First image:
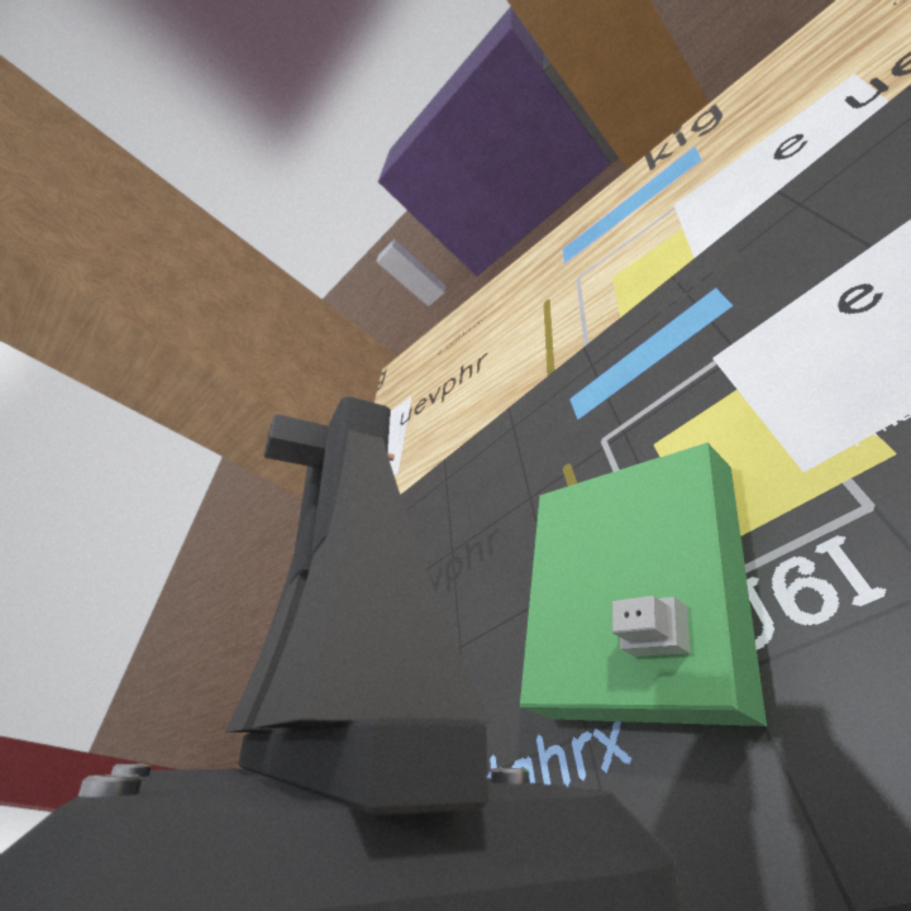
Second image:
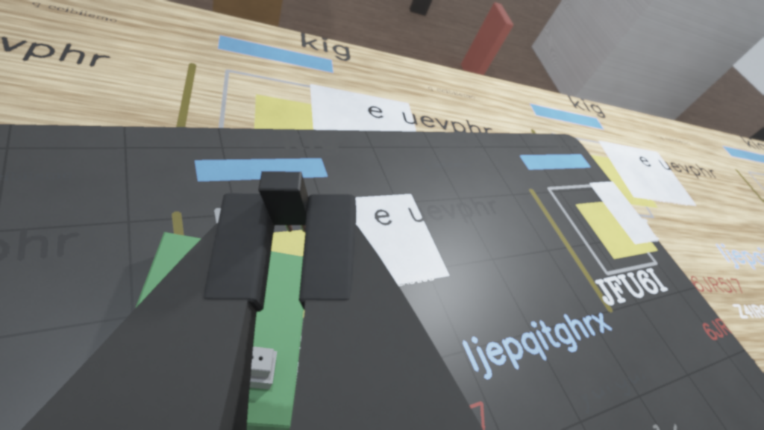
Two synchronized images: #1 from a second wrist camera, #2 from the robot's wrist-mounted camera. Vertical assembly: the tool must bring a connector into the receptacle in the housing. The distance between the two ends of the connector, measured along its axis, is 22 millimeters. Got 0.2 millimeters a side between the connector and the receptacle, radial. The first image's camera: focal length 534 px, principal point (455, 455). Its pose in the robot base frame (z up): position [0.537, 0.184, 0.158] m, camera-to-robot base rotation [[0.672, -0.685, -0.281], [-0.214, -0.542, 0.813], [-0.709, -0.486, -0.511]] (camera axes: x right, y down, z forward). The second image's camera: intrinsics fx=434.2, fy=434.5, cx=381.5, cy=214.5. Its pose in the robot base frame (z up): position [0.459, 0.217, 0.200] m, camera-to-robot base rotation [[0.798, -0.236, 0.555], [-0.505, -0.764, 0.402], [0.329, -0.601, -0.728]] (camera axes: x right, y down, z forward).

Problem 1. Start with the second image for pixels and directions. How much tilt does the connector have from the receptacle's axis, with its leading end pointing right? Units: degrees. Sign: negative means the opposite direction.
+16
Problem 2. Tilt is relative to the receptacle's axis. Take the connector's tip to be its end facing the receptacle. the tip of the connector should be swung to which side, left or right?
left
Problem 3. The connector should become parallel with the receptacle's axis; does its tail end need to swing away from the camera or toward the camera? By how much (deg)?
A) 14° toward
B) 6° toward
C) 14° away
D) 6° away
C
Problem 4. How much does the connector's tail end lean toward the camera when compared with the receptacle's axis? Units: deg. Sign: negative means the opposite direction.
+14
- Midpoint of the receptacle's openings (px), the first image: (631, 613)
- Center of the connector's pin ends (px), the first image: (390, 461)
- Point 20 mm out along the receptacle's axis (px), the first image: (588, 586)
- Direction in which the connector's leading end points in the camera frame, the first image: [0.90, 0.20, 0.38]
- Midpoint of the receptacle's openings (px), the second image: (256, 357)
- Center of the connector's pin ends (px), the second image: (297, 229)
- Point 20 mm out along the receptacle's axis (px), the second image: (262, 336)
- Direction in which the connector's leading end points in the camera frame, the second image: [-0.02, 0.47, 0.88]
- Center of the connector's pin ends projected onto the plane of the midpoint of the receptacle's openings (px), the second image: (256, 356)
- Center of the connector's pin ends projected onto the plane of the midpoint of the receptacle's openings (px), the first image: (631, 611)
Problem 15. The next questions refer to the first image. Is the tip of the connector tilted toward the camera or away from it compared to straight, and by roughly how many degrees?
Toward the camera, 9°
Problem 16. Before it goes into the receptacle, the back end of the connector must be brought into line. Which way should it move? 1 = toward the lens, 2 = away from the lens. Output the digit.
1
